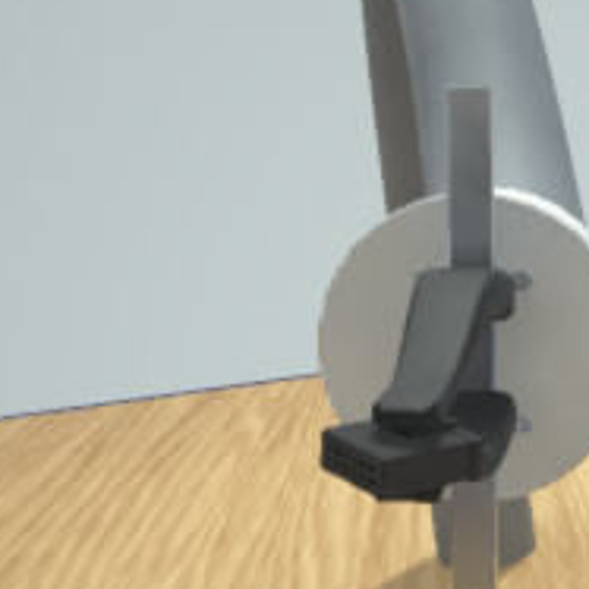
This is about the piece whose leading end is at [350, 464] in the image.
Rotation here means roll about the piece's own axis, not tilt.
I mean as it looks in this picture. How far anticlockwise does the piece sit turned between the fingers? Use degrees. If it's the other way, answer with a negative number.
-9

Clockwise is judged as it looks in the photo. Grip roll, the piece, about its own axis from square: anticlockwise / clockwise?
clockwise

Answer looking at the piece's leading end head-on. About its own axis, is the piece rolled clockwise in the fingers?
yes
